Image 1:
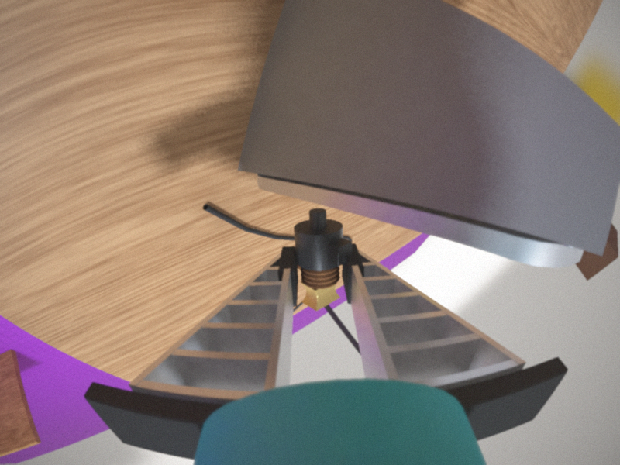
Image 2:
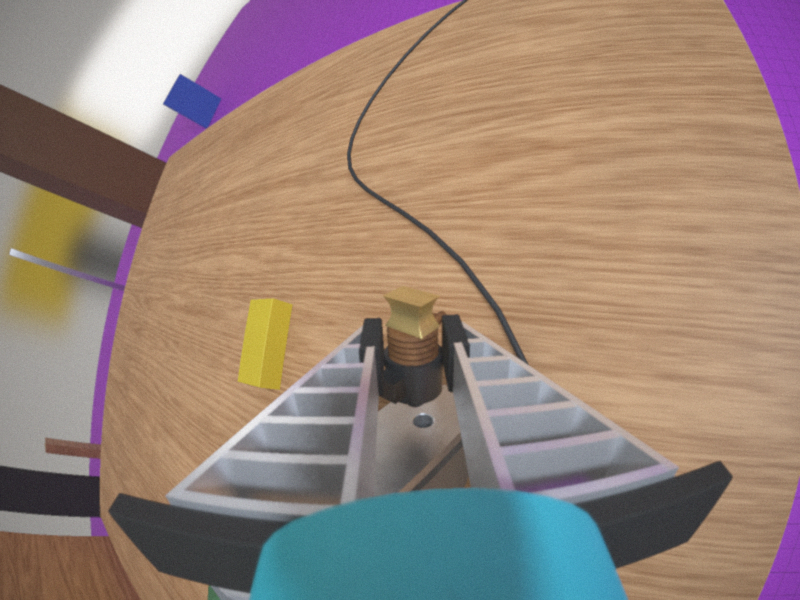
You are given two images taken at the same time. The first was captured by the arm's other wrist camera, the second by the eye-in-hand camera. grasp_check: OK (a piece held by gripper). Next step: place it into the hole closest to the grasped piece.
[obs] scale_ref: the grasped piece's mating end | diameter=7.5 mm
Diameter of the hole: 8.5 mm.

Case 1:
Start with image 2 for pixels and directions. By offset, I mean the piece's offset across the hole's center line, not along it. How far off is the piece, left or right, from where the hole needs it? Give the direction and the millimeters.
3 mm left

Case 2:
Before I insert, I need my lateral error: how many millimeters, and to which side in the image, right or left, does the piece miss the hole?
3 mm, left
